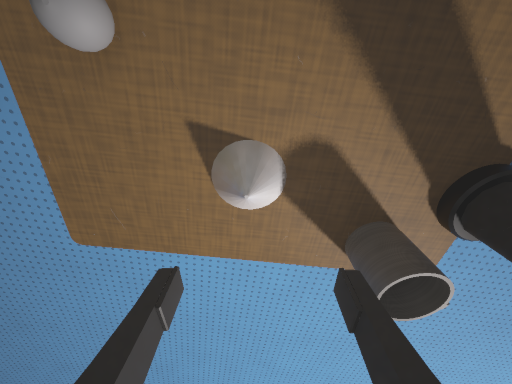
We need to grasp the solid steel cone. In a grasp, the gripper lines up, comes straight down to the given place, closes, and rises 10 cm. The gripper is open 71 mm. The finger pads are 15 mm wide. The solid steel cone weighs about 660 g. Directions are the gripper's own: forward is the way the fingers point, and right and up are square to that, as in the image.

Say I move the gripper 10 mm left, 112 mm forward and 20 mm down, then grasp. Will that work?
No.

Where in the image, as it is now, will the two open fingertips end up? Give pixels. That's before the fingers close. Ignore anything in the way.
(213, 198) and (284, 199)
